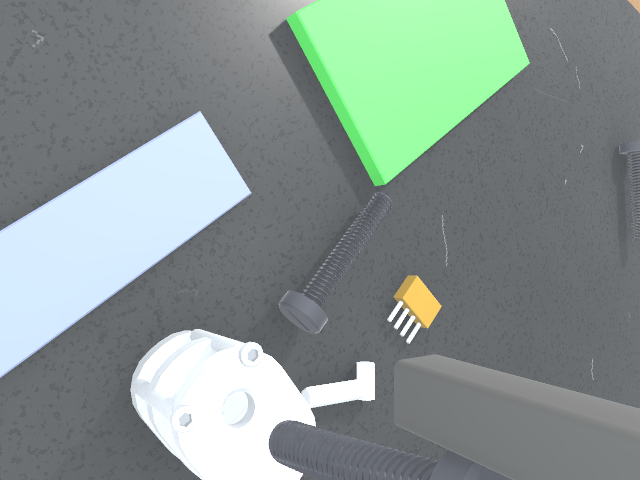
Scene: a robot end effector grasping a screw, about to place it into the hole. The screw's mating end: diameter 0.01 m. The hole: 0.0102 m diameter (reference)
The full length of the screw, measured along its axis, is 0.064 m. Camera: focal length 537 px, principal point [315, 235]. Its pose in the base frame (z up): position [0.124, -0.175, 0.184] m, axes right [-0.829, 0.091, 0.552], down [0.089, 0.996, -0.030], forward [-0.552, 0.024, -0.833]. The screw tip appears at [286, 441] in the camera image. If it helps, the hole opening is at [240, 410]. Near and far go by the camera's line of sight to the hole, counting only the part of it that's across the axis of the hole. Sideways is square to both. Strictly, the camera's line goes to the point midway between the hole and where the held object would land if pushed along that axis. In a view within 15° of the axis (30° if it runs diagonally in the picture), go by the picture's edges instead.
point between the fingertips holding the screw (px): [410, 477]
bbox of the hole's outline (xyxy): [223, 392, 256, 429]
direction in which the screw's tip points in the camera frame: [-0.51, 0.16, 0.85]
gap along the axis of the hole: 28 mm
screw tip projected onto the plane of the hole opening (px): [234, 411]
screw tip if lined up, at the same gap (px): [292, 439]
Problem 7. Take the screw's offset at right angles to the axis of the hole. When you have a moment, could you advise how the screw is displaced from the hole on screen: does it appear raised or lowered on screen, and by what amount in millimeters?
Lowered, 1 mm
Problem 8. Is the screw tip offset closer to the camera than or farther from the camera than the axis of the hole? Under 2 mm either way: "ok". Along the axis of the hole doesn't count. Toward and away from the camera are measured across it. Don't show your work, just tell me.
ok
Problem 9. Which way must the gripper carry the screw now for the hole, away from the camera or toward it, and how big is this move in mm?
Away from the camera, 1 mm.
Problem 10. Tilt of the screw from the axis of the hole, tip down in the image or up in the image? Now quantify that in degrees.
5° down
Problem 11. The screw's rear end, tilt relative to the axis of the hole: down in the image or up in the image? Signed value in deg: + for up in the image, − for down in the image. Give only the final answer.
5
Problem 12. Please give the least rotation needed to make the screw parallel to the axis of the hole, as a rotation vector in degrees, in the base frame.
[-8, -2, 0]
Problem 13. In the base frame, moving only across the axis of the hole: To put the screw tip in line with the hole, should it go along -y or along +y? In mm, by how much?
0 mm
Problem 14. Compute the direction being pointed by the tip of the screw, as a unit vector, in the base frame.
[-0.03, 0.13, -0.99]
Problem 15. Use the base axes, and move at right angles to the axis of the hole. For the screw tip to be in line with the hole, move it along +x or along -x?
-x
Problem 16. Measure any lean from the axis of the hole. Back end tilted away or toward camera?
toward
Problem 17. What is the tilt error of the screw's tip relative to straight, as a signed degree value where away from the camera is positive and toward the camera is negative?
+6°
